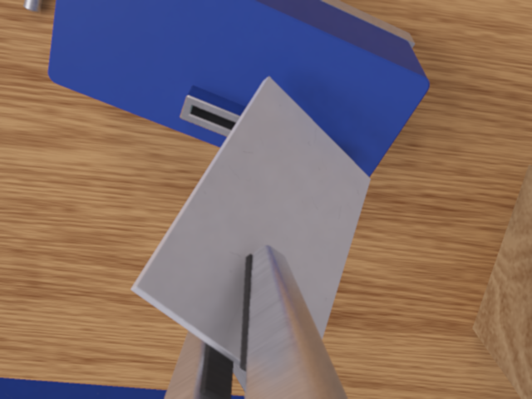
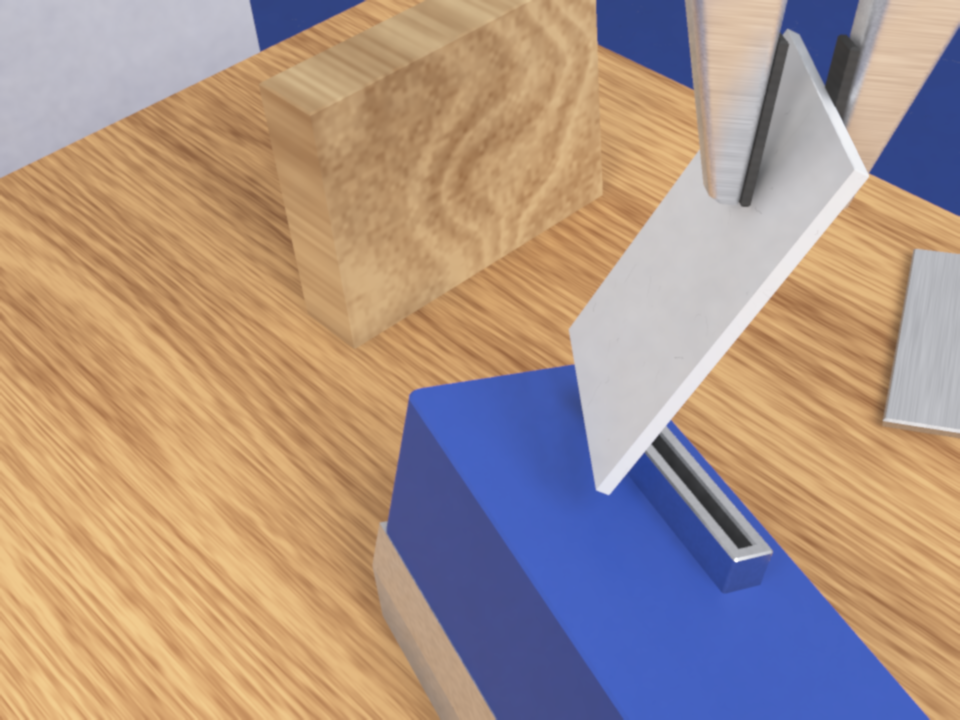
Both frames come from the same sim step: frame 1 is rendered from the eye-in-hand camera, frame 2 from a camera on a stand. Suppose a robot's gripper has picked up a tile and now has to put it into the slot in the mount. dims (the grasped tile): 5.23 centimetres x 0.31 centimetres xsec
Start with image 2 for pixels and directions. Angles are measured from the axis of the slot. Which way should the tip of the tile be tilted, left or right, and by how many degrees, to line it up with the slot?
Right, 19 degrees
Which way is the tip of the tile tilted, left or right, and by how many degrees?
Left, 19 degrees
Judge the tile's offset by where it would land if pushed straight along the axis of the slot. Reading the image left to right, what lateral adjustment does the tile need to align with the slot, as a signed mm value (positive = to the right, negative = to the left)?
+21.3 mm
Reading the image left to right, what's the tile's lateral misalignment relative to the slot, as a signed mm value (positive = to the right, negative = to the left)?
-21.3 mm
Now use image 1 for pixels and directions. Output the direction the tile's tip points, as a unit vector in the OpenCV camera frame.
[0.35, -0.71, 0.62]
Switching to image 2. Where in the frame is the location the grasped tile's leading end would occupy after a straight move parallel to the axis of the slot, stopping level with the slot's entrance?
(583, 420)
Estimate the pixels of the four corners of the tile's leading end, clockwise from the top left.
(568, 329), (579, 334), (608, 495), (595, 490)
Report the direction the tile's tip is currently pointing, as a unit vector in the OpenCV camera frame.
[-0.48, 0.70, 0.53]
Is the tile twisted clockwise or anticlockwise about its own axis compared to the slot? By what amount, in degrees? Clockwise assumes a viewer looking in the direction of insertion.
Clockwise, 21°
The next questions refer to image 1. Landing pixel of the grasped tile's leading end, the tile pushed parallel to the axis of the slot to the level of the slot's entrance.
(319, 126)
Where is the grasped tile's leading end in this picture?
(319, 131)
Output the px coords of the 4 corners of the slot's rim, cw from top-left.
(192, 106), (327, 160), (323, 167), (189, 114)
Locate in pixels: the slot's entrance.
(259, 137)
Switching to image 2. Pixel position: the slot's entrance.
(676, 462)
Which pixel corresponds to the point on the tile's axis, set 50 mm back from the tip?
(720, 234)
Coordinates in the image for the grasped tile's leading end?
(587, 407)
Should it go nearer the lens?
Yes
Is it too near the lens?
No
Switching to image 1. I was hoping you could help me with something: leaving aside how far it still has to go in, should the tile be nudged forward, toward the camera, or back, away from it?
back
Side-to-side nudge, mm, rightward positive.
-21.0 mm
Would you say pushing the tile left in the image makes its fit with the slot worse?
No
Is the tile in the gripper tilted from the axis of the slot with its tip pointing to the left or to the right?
Right
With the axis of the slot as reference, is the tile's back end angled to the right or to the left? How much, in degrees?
Left, 15°
